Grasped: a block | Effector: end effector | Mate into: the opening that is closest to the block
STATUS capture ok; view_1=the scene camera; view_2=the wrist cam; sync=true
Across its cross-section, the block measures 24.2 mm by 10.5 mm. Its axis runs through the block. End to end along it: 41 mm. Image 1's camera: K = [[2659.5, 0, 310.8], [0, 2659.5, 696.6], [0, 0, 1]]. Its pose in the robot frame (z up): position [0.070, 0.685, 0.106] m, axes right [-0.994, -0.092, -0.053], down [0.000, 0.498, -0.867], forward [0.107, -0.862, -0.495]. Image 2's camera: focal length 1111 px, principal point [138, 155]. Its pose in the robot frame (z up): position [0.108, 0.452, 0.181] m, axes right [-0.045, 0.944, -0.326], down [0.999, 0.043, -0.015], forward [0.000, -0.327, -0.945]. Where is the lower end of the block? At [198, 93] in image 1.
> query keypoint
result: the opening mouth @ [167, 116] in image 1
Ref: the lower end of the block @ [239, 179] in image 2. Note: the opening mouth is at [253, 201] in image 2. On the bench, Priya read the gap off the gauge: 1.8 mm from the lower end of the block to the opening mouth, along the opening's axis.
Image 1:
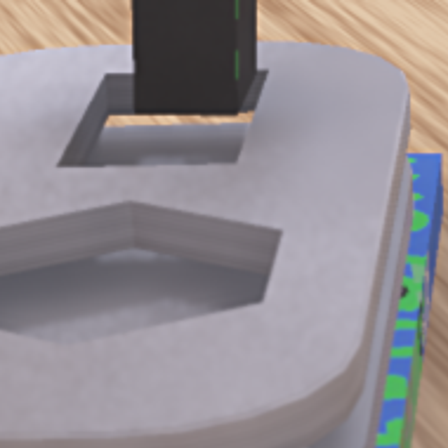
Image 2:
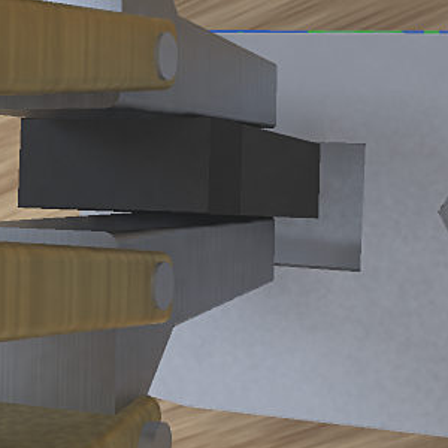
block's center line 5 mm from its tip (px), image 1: [197, 45]
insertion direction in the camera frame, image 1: [0.05, 0.87, 0.49]
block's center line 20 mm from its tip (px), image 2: [185, 173]
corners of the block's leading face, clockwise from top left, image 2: [164, 143], [320, 144], [318, 218], [162, 213]
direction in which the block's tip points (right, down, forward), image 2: [0.43, 0.06, 0.90]
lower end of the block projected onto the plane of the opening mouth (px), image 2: [242, 179]
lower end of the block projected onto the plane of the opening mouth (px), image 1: [199, 110]
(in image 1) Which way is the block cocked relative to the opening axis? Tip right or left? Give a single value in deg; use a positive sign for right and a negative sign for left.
-4
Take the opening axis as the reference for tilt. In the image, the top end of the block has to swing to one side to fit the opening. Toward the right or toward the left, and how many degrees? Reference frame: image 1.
Toward the left, 4°
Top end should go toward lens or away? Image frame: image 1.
toward
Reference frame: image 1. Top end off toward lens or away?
away
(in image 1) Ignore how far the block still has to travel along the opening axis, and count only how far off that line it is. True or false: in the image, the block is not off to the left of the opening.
True
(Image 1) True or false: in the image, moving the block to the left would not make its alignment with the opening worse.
True
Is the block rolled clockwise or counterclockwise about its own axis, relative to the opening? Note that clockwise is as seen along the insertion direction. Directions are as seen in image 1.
counterclockwise
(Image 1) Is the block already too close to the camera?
No
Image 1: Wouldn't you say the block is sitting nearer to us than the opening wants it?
No
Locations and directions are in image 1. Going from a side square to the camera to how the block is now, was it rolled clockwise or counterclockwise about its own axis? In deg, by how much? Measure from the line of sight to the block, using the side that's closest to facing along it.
6° clockwise
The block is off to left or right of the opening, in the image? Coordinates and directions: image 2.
Left
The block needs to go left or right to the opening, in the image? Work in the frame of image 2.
Right
